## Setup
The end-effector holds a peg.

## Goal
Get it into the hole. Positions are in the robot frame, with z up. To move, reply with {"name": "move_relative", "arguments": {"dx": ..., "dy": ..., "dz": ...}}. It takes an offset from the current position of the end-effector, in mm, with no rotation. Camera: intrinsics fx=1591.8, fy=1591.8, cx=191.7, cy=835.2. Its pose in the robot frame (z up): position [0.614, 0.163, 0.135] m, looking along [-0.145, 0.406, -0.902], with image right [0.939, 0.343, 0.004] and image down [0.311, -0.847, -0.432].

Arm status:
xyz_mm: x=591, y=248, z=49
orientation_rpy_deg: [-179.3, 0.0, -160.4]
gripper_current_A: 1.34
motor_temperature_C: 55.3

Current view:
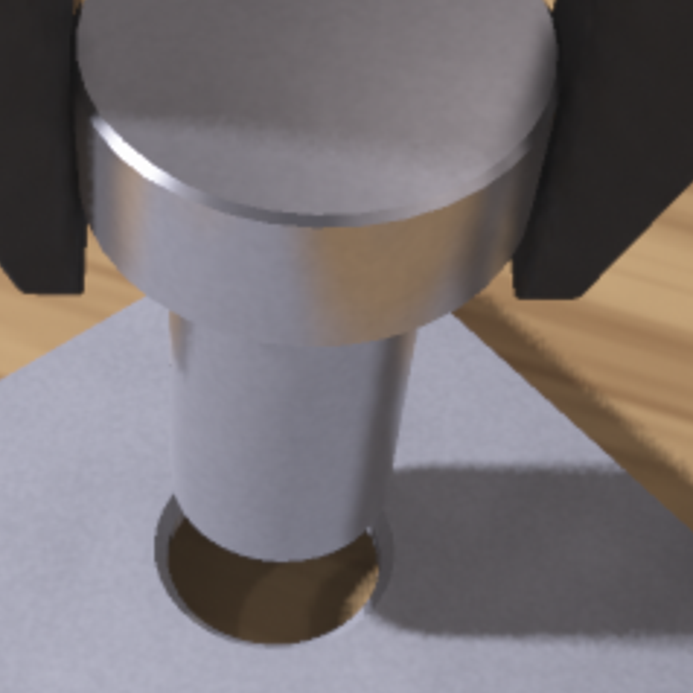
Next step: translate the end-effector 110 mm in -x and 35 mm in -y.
{"name": "move_relative", "arguments": {"dx": -110, "dy": -35, "dz": 0}}
